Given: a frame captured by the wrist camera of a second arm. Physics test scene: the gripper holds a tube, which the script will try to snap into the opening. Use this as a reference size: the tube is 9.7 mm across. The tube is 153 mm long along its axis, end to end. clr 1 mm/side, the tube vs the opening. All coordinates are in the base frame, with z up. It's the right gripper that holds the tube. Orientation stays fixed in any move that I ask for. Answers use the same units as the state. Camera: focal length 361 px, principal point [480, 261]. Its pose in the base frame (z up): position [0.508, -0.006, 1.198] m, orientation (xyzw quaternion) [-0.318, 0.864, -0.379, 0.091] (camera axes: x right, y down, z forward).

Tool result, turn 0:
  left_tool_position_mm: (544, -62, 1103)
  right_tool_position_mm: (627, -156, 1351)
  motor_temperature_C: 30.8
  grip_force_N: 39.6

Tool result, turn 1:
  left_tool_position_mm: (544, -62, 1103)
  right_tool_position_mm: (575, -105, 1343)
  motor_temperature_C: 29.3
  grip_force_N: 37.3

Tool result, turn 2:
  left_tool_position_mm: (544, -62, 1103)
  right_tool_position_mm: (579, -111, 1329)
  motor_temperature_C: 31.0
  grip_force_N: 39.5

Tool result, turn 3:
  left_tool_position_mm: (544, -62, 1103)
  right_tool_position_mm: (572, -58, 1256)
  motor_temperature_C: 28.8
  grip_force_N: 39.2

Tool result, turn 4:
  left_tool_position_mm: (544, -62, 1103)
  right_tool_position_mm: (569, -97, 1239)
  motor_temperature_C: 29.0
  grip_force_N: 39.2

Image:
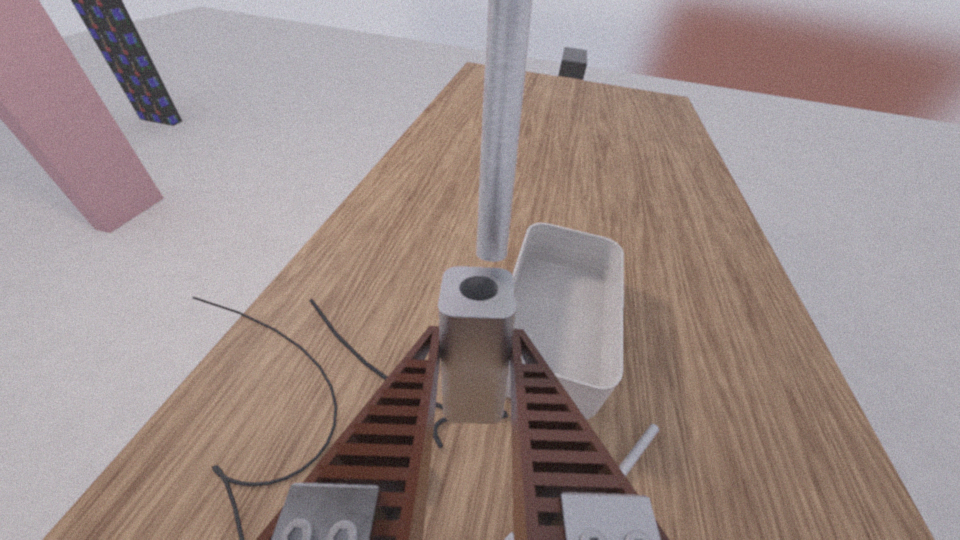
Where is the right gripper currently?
(569, -97, 1239)

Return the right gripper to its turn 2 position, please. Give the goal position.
(579, -111, 1329)

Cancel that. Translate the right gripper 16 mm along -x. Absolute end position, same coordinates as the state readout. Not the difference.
(553, -97, 1239)

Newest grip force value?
39.2 N

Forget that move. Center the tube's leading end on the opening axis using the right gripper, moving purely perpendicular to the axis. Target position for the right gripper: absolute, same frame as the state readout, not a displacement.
(565, -86, 1241)
